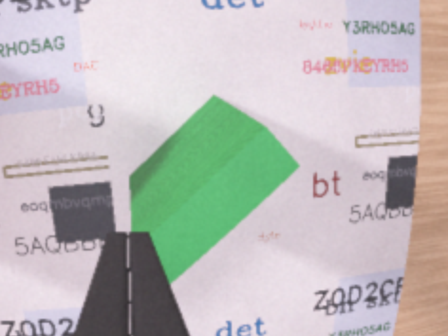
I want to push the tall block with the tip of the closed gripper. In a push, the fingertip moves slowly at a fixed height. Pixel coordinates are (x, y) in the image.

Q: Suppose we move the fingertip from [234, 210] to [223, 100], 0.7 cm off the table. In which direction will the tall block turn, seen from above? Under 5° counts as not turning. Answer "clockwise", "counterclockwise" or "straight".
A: counterclockwise
